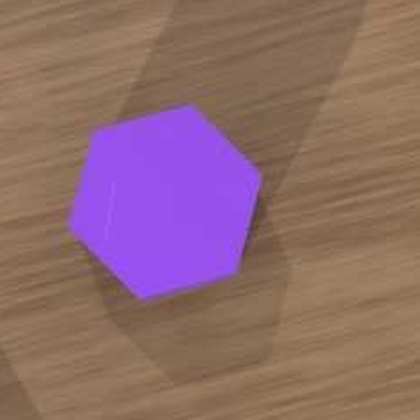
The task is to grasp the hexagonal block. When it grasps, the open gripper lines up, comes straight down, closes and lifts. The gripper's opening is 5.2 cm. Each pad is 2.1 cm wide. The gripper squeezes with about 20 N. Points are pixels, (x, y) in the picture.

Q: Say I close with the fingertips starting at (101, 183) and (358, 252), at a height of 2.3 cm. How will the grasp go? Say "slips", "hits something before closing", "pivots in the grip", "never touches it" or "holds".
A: hits something before closing
